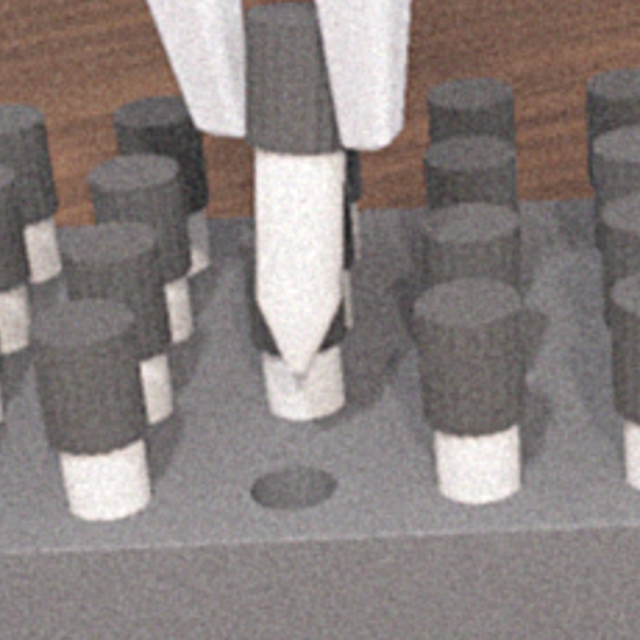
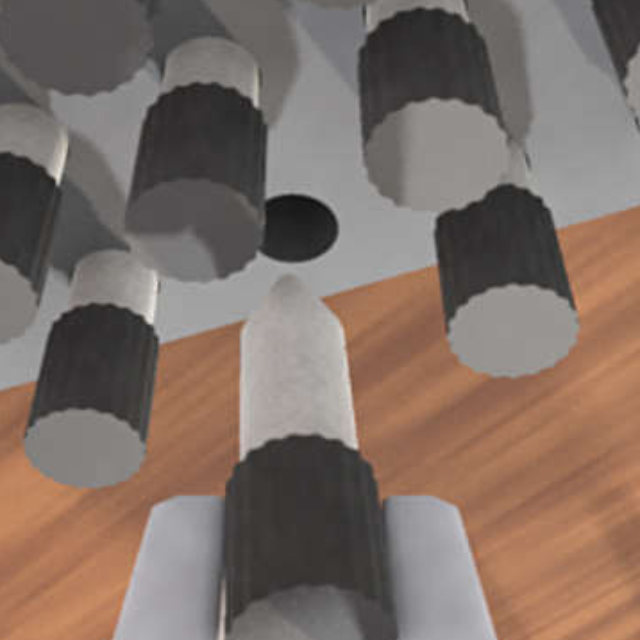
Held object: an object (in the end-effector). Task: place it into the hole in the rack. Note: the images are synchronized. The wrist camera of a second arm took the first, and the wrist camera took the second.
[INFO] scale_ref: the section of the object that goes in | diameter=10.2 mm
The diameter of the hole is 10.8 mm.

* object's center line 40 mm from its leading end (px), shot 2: (308, 608)
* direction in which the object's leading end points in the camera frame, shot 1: [-0.03, 0.90, 0.44]

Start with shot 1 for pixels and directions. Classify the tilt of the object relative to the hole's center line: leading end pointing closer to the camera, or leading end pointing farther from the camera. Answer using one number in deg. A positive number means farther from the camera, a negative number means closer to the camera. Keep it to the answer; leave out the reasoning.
-5

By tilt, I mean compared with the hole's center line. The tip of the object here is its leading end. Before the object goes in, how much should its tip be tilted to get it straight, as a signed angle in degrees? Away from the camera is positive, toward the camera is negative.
+5°
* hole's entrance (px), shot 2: (292, 229)
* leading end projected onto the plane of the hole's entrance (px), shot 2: (289, 195)
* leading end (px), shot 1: (298, 367)
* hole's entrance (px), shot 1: (293, 488)
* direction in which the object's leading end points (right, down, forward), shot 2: [-0.05, -0.42, 0.91]
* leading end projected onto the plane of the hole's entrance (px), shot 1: (309, 467)

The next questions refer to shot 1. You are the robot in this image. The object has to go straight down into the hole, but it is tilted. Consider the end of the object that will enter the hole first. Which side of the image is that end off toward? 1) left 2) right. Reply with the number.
1
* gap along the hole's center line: 14 mm
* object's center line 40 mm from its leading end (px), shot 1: (300, 43)

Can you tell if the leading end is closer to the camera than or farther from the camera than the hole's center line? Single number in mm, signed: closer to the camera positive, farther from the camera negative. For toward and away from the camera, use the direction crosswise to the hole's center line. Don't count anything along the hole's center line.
-5

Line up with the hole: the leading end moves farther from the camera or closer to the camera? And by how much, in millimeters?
closer, 5 mm
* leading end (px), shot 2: (288, 283)

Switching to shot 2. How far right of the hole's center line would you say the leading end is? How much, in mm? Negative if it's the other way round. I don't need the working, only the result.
0

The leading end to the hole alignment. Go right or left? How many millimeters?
0 mm
